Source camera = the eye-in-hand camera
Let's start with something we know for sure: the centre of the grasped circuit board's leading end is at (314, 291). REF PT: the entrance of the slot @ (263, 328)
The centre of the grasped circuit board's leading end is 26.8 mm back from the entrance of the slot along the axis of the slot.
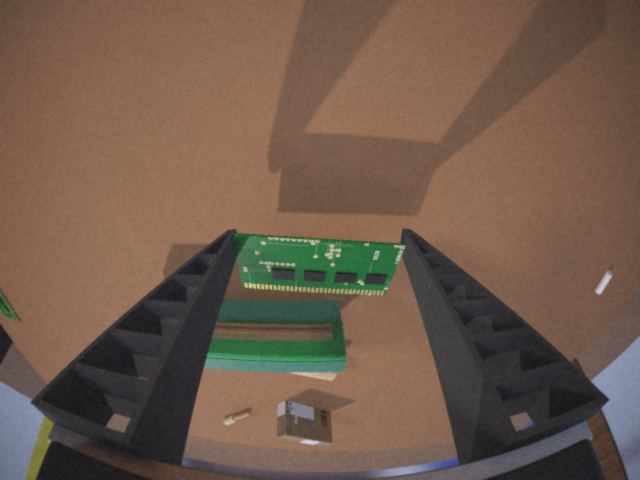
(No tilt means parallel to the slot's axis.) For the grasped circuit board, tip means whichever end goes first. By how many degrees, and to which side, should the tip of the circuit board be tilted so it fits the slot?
2° to the right

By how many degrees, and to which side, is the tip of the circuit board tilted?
2° to the left

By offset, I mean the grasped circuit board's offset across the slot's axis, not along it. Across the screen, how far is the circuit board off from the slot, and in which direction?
27 mm to the right

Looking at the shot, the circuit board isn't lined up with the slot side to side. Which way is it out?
Right

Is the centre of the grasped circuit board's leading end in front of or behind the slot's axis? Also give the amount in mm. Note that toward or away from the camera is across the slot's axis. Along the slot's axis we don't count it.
0 mm

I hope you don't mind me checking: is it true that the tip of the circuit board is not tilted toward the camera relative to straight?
Yes

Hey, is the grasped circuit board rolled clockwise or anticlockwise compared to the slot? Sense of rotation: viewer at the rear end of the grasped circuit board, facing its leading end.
clockwise

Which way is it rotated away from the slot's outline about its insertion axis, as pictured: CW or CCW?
CW

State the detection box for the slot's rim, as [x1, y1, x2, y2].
[203, 324, 326, 329]

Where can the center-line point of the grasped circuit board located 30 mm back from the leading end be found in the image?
(319, 248)

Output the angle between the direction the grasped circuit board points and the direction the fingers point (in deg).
77 degrees

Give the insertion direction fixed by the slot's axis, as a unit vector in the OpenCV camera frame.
[-0.03, 0.80, 0.59]

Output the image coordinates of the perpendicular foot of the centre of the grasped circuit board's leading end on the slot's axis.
(257, 295)

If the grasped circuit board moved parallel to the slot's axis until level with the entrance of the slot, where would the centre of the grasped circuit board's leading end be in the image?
(313, 324)

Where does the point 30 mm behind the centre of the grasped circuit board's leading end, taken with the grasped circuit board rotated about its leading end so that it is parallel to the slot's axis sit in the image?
(316, 241)

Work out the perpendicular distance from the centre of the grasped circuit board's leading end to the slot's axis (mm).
27 mm
